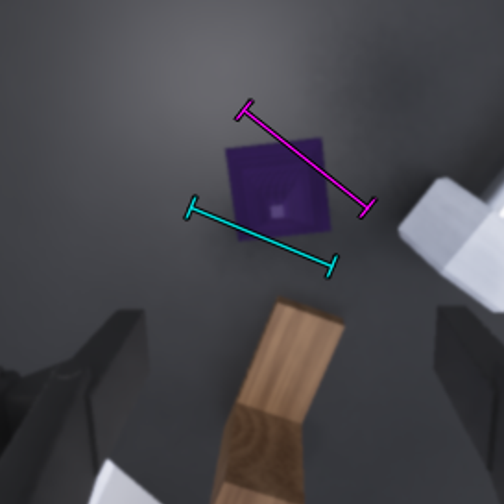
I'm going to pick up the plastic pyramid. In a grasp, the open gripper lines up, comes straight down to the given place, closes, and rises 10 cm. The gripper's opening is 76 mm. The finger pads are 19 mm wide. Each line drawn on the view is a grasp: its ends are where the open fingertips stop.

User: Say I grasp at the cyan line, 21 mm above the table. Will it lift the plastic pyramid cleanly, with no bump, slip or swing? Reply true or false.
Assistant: false
